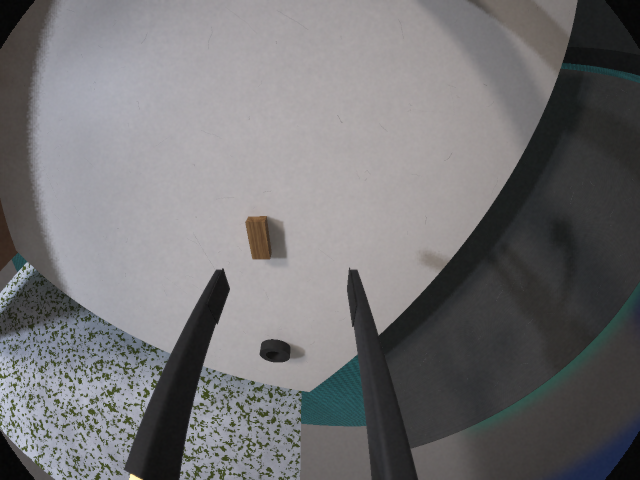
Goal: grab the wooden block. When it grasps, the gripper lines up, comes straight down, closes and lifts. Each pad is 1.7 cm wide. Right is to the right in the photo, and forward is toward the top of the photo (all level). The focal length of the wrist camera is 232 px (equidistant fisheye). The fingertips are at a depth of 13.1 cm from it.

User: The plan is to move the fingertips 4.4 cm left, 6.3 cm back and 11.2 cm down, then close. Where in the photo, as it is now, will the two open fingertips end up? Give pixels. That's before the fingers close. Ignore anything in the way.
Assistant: [232, 253] and [293, 252]

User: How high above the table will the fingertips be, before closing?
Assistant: 0.9 cm

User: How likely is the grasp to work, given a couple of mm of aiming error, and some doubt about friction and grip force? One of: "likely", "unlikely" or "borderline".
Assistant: likely
